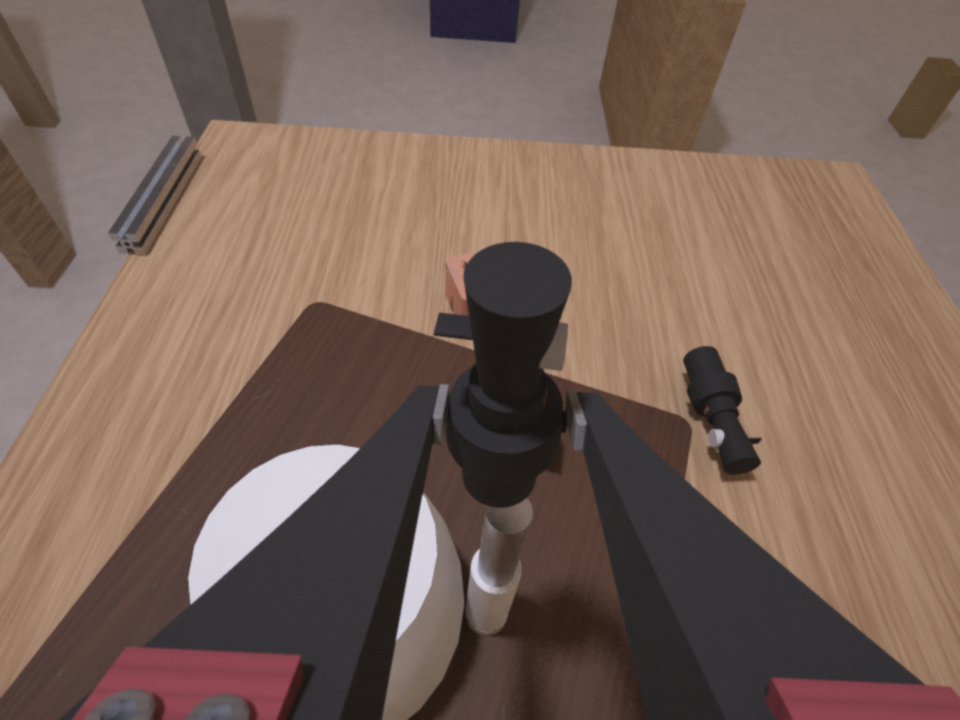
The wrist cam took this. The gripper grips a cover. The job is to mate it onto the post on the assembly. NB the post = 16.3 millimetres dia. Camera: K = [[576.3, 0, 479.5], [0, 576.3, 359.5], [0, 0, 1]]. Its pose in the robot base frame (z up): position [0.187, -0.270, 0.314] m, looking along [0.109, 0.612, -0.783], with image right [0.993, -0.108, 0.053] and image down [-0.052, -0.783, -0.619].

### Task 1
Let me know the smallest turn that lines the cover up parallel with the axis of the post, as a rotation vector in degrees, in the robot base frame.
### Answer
[0, 2, 0]
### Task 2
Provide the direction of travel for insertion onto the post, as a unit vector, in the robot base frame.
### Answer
[0.00, 0.00, -1.00]
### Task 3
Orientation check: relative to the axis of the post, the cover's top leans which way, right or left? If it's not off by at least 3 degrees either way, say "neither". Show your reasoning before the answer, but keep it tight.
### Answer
Bottom at [499, 473]
50 mm back along its center line: [508, 376]
If it were straight, that would be at [515, 376]
The difference has a component of 7.3 px left
At about 4.16 px/mm, that's 7.3 / 4.16 = 1.8 mm
Its top leans asin(1.8 / 50) = 2° that way, so its bottom points right
=> neither
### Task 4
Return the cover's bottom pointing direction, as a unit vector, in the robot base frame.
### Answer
[0.04, 0.00, -1.00]
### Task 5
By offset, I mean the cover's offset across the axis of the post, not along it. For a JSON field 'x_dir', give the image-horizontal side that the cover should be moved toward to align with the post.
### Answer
right
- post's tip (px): [509, 510]
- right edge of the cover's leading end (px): [536, 480]
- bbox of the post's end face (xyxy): [485, 489, 532, 533]
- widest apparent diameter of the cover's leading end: 75 px
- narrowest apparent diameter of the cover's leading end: 67 px
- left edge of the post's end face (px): [486, 505]
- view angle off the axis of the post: 24 degrees
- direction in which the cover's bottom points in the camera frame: [-0.02, 0.62, 0.78]
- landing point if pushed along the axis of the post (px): [493, 508]
